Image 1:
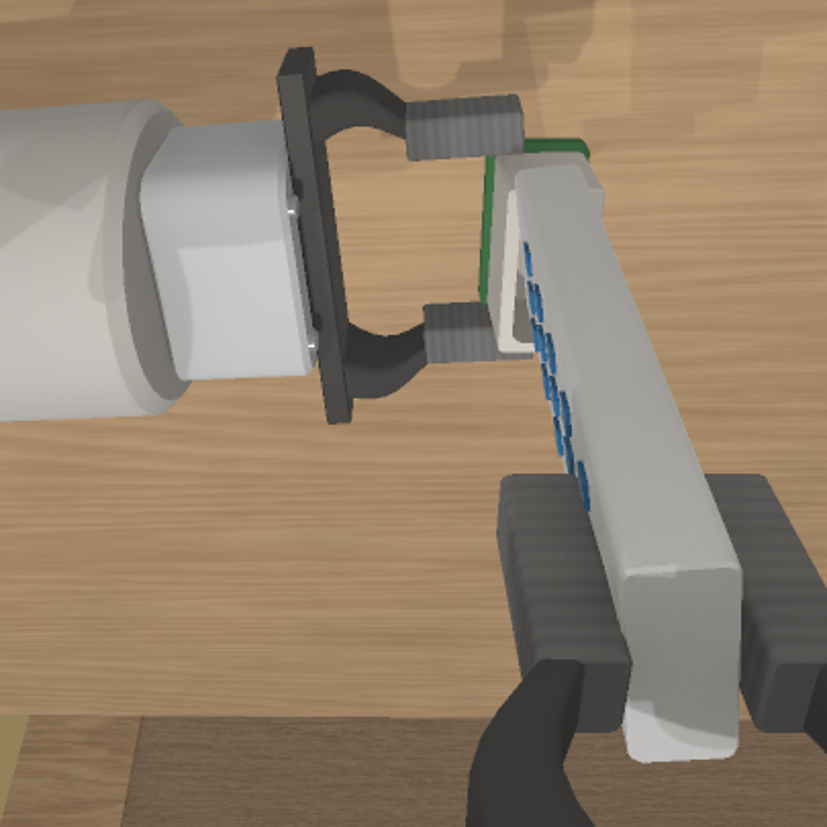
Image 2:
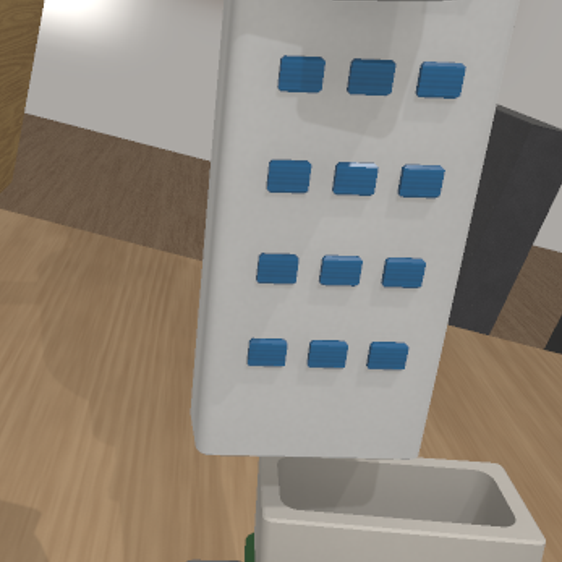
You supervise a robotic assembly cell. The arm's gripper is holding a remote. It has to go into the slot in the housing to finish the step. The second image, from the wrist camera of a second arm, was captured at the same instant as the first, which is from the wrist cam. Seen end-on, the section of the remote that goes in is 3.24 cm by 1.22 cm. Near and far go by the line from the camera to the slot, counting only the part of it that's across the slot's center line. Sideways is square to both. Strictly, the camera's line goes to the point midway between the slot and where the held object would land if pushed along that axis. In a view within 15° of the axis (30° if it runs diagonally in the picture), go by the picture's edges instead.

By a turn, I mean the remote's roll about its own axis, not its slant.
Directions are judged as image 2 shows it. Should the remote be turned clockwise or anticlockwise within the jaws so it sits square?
clockwise

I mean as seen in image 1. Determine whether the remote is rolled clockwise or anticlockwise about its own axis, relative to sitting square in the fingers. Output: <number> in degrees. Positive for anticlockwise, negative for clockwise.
9

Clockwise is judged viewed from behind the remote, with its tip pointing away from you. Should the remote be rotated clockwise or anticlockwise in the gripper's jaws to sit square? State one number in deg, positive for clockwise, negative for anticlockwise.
9

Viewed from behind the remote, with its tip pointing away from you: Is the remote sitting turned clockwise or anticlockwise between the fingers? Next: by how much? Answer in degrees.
anticlockwise, 9°
